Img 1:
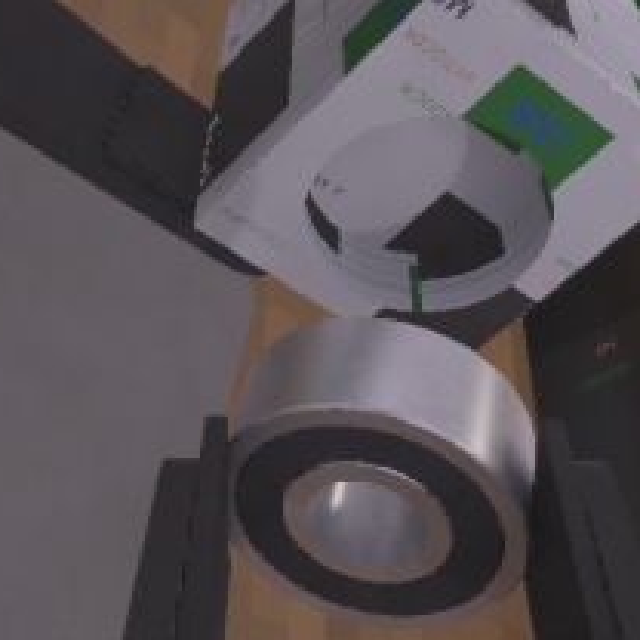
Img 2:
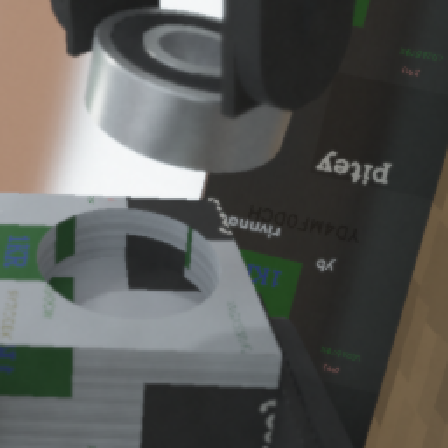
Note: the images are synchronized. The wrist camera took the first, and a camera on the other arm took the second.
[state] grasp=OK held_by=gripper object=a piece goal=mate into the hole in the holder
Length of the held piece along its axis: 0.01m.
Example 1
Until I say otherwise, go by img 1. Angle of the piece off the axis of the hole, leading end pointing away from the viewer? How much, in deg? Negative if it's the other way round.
2

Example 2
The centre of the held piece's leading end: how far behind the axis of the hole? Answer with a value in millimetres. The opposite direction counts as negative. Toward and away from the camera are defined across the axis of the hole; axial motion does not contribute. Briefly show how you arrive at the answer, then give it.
Img 1: leading end at (385, 431), hole at (427, 219)
Img 2: leading end at (181, 110), hole at (127, 255)
Let g be the gap along the axis, d the offset away from img 1's camera, and s the offset to the right in img 1
s ≈ -6.2 mm
In img 1 it looks 19.0 mm out along the axis: 0.66 g + 0.75 d + 0.03 s = 19.0
In img 2 it looks 6.6 mm across the axis (right is positive): 0.62 d - 0.78 s = 6.6
Solving: g = 25.8 mm, d = 2.8 mm
Answer: 2.8

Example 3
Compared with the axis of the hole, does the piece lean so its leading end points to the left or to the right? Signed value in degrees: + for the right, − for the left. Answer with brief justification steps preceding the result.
Leading end at (385, 431)
10 mm back along its center line: (366, 525)
If it were straight, that would be at (390, 528)
The difference has a component of 23.6 px to the left
At about 11.45 px/mm, that's 23.6 / 11.45 = 2.1 mm
Its tail end leans asin(2.1 / 10) = 12° that way, so its leading end points to the right
Answer: 12

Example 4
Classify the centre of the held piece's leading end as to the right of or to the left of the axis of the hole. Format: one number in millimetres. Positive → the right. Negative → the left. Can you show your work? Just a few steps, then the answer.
Leading end at (385, 431), hole at (427, 219)
Gap along the axis ≈ 25.8 mm
Pushed straight in, it lands at (375, 241)
Its miss has a component of 53.6 px to the left
Scale that way ≈ 8.66 px/mm
Offset = 53.6 / 8.66 = 6.2 mm
Answer: -6.2
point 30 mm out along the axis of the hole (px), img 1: (453, 445)
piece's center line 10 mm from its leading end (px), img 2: (197, 48)
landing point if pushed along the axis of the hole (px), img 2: (170, 266)
